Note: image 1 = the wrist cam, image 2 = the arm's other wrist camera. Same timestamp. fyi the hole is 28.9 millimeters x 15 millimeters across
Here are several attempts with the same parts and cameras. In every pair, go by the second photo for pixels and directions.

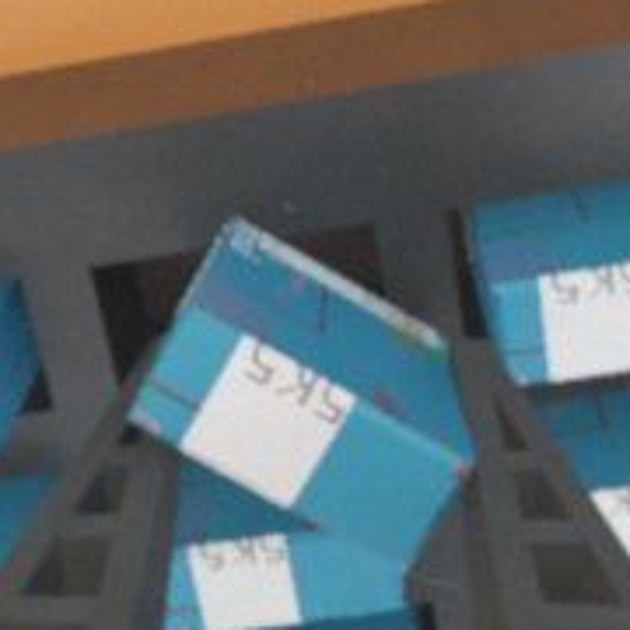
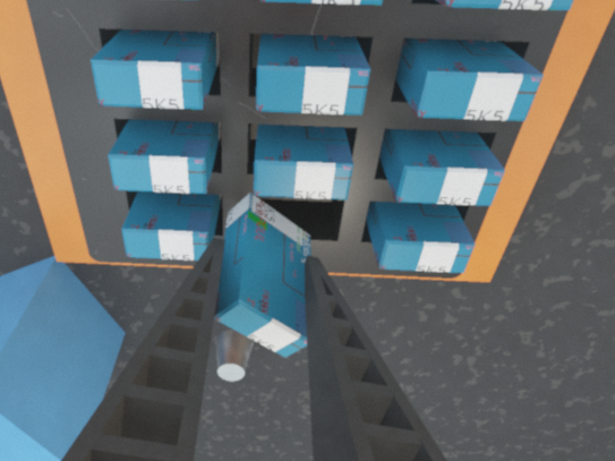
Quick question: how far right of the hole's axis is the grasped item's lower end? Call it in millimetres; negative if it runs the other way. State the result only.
-7.1
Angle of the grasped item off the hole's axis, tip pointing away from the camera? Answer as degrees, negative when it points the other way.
-8
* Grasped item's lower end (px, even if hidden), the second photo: [269, 222]
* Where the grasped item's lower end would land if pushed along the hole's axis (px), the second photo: [270, 217]

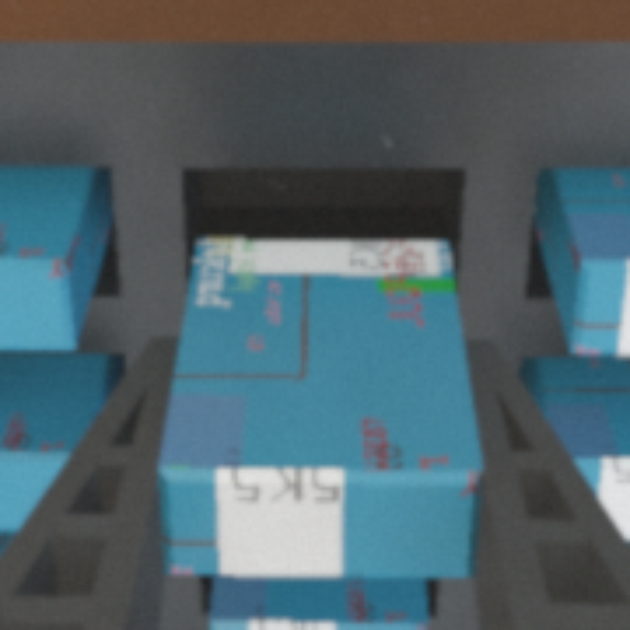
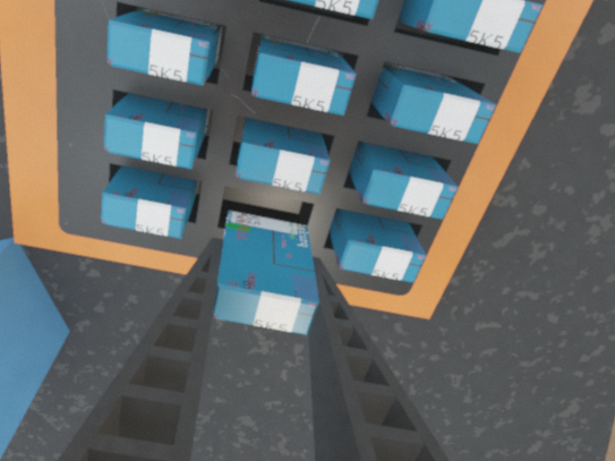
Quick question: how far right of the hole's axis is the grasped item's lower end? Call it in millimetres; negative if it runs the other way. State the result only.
0.0
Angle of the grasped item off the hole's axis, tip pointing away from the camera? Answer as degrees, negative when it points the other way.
0
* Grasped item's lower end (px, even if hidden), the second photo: [264, 231]
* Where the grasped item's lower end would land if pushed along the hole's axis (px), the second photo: [264, 215]

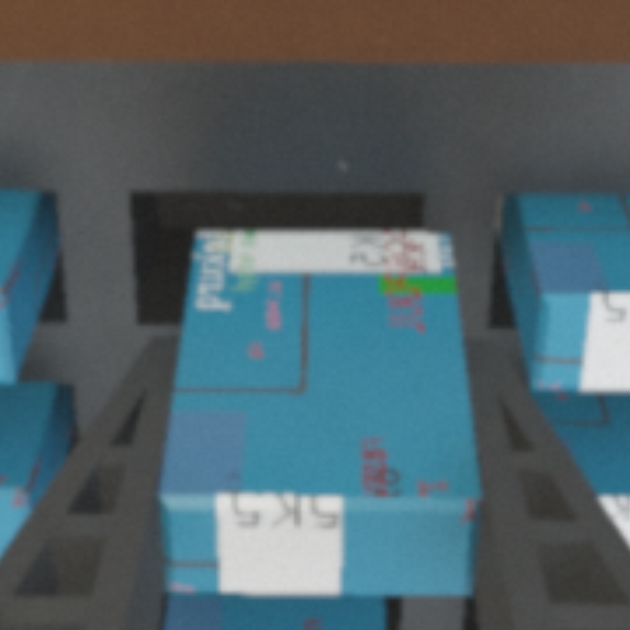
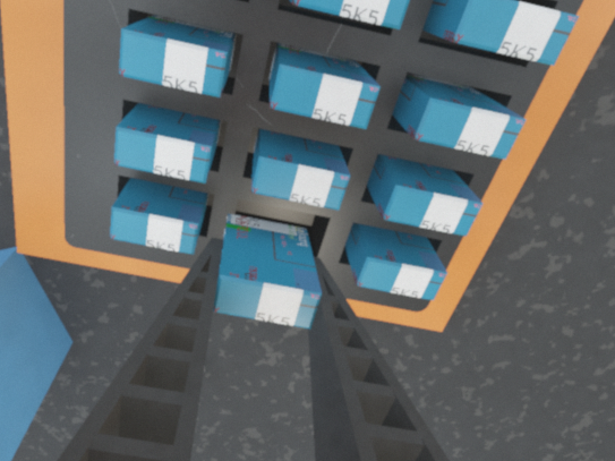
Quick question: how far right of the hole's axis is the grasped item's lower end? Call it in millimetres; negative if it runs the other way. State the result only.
-4.6
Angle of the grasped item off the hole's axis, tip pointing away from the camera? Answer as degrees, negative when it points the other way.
+5
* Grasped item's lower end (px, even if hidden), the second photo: [263, 235]
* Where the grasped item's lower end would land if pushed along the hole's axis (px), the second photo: [263, 229]

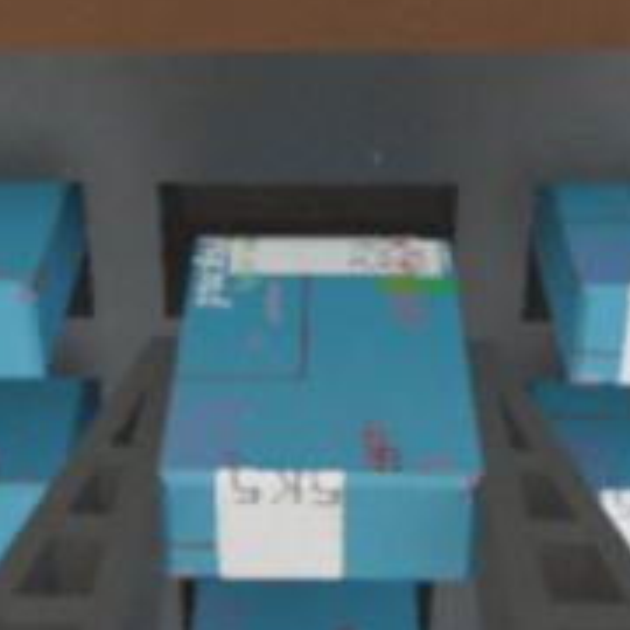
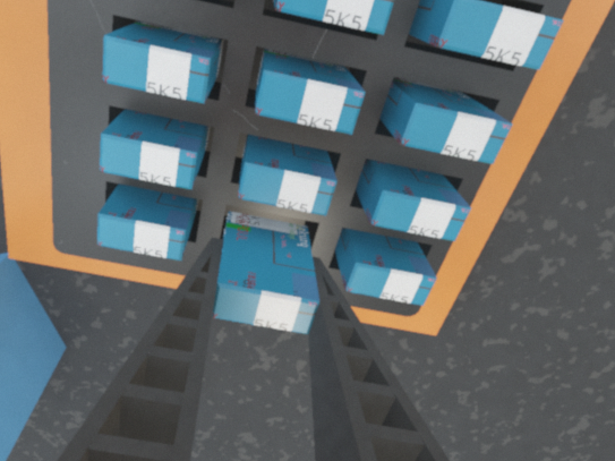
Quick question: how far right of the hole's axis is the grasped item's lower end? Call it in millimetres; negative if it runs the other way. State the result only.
-1.0
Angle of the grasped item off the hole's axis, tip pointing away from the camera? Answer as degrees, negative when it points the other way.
0
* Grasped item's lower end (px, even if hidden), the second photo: [264, 232]
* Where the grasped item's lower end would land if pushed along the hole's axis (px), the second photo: [264, 228]

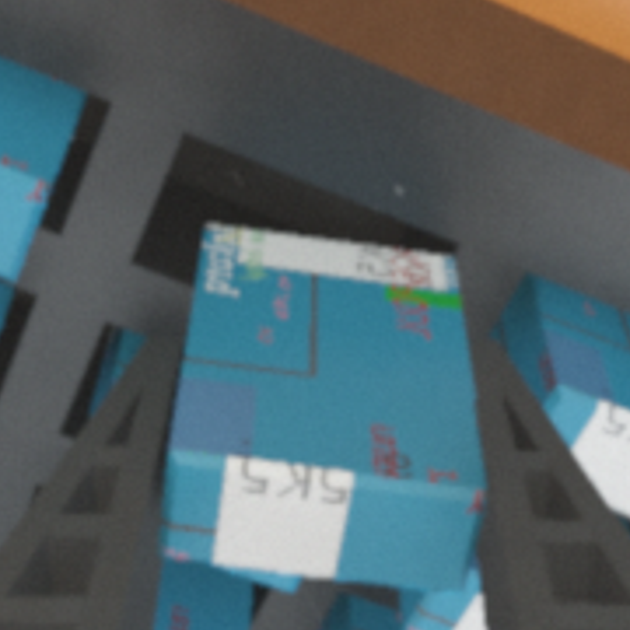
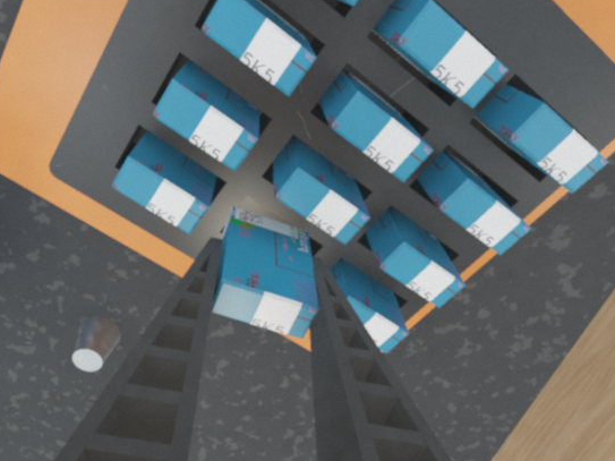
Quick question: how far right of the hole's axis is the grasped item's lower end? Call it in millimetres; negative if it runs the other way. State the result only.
-2.2
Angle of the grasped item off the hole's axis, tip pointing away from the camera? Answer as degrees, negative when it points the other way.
0
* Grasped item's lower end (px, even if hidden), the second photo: [264, 231]
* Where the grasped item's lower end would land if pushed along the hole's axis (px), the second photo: [264, 230]
